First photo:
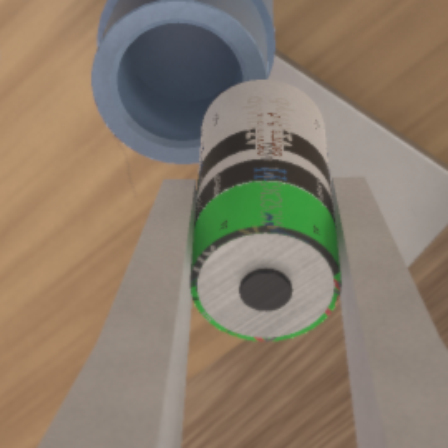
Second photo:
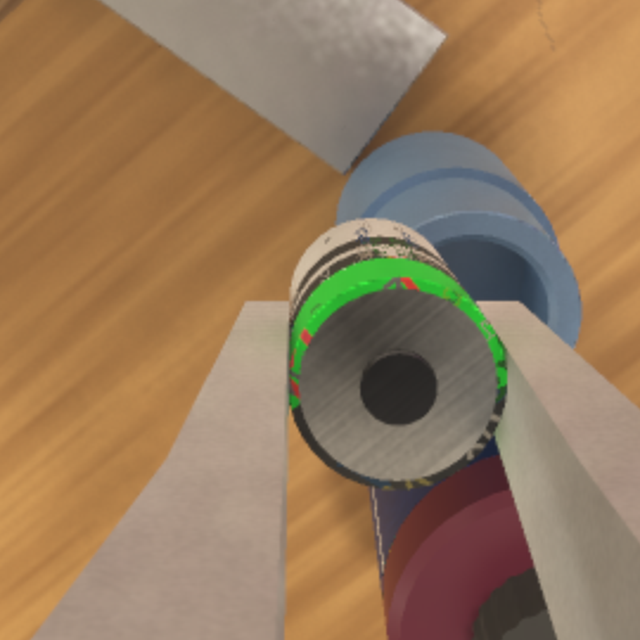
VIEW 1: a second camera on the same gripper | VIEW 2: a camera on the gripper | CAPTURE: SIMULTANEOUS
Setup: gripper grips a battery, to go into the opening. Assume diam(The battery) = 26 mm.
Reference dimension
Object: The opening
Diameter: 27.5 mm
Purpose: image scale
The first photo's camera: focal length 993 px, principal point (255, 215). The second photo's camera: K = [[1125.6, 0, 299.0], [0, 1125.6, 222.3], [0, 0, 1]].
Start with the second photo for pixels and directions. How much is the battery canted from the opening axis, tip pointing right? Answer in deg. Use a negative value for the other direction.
-2

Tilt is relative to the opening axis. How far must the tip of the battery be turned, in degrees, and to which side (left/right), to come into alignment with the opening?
2 degrees, right

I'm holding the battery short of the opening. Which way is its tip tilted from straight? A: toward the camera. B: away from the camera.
B

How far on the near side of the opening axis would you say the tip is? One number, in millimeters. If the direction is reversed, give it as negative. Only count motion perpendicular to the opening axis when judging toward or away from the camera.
12

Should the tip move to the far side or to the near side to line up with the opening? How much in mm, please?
Far side, 12 mm
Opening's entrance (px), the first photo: (179, 85)
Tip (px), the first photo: (263, 133)
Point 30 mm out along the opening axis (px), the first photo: (170, 146)
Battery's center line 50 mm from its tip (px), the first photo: (265, 287)
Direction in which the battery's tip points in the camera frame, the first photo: [0.00, -0.60, 0.80]
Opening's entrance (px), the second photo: (470, 318)
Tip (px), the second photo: (370, 297)
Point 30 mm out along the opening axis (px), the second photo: (500, 389)
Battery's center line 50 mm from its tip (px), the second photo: (398, 385)
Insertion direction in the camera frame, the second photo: [0.00, -0.26, 0.97]
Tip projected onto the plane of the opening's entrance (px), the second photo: (367, 279)
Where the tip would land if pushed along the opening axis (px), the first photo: (262, 114)
